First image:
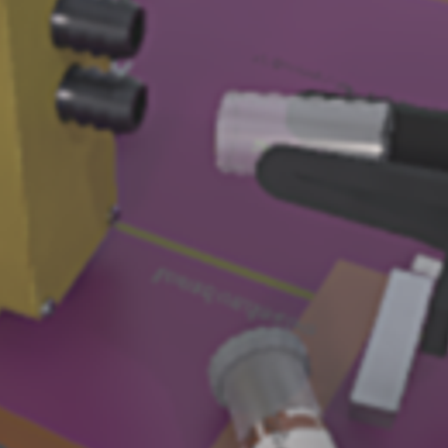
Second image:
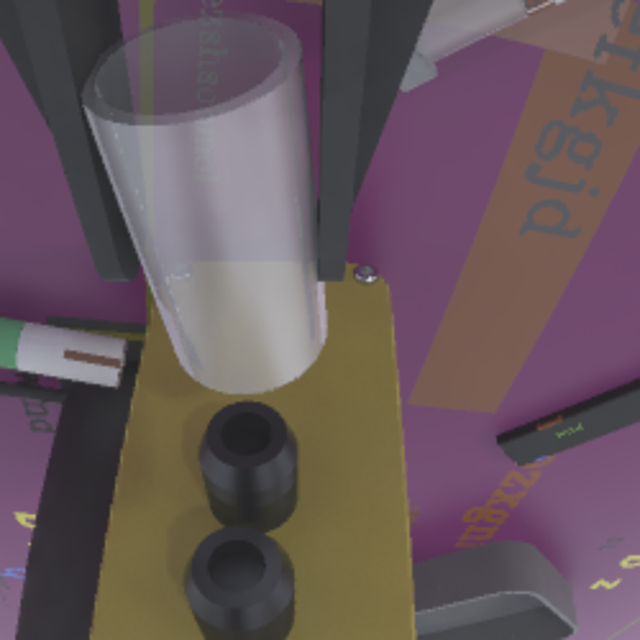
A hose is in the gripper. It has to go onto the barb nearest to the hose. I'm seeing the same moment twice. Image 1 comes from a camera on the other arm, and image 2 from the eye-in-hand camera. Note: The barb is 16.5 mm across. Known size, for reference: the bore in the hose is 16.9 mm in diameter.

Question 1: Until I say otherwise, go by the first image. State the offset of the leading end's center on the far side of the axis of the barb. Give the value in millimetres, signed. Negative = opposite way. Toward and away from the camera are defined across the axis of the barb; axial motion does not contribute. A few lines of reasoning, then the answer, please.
The first image: leading end at (226, 131), barb at (138, 108)
The second image: leading end at (250, 330), barb at (246, 433)
Let g be the gap along the axis, d the offset away from the first image's camera, and s the offset downward in the first image
s ≈ 0.7 mm
In the first image it looks 22.3 mm out along the axis: 0.94 g + 0.34 d = 22.3
In the second image it looks 1.8 mm across the axis (right is positive): -0.69 d + 0.72 s = 1.8
Solving: g = 24.4 mm, d = -1.9 mm
Answer: -1.9
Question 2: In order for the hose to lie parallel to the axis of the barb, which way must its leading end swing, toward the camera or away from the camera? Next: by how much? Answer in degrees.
Away, 1°
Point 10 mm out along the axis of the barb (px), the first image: (175, 116)
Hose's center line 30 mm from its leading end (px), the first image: (346, 142)
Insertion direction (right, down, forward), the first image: [-0.89, -0.19, 0.41]
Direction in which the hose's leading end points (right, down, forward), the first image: [-0.92, -0.07, 0.39]
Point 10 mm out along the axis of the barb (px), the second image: (242, 394)
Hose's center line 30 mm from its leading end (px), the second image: (207, 144)
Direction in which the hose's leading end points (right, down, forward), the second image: [0.09, 0.52, 0.85]
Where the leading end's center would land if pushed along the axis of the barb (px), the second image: (258, 436)
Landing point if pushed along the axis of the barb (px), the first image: (135, 110)
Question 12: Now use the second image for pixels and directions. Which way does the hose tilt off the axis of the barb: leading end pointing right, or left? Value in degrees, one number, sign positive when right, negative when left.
6
